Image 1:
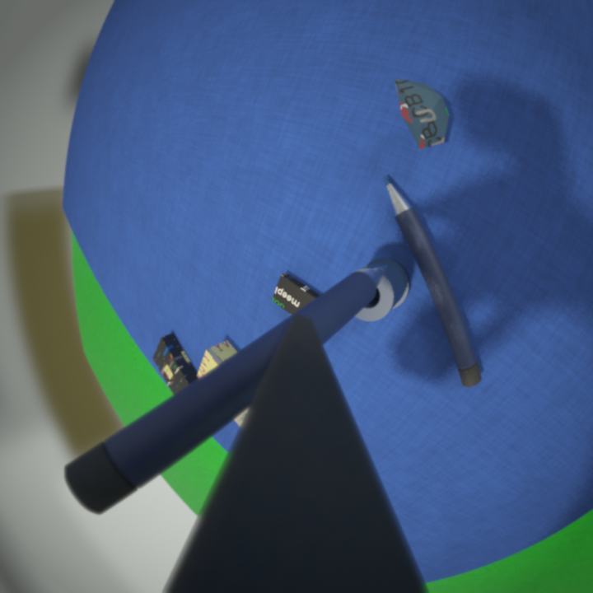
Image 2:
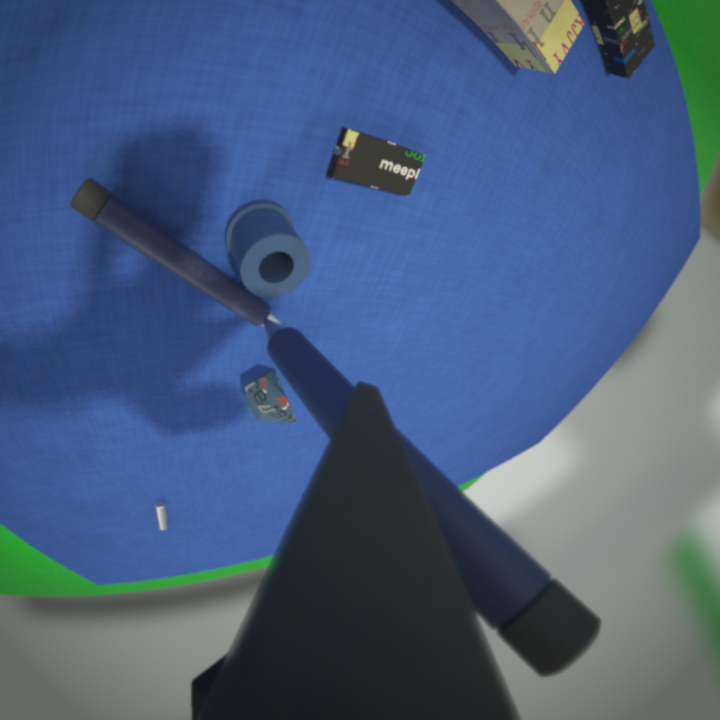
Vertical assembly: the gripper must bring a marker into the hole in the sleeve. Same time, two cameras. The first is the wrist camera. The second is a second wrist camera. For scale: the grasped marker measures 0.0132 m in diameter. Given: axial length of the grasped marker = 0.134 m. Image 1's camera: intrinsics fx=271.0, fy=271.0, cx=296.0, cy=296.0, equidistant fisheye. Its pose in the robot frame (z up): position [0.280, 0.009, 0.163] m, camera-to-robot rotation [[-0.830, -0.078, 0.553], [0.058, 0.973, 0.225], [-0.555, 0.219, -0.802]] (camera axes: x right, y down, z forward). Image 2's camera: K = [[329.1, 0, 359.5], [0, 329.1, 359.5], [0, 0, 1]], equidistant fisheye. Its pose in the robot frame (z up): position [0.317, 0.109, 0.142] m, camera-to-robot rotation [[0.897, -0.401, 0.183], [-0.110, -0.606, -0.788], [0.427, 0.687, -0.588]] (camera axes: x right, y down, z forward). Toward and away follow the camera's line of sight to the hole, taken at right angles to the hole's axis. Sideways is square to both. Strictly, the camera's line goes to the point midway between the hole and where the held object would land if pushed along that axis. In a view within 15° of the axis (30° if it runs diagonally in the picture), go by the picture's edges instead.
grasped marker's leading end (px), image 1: (386, 266)
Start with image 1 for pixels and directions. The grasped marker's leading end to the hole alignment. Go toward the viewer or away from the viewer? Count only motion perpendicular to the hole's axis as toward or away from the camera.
away
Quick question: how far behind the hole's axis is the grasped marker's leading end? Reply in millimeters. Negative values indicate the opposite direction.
-18.3
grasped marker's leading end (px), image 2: (264, 318)
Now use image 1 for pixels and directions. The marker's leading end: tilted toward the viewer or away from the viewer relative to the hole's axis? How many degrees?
toward, 15°
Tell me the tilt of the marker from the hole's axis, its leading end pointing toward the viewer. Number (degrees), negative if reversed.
15
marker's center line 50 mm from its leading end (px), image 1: (322, 318)
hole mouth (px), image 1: (367, 295)
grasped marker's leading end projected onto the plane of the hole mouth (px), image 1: (389, 264)
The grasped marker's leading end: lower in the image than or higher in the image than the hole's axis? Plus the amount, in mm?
higher, 7.4 mm
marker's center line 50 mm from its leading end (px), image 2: (319, 385)
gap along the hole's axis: 6.2 mm
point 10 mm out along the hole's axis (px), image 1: (360, 299)
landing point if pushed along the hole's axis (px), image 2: (260, 309)
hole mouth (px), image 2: (276, 267)
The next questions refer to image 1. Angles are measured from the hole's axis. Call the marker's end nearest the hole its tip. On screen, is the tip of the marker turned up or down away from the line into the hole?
up
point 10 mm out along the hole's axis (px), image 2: (283, 281)
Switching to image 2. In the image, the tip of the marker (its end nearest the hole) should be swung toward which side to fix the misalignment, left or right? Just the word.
right
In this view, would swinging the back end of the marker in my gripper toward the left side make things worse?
No
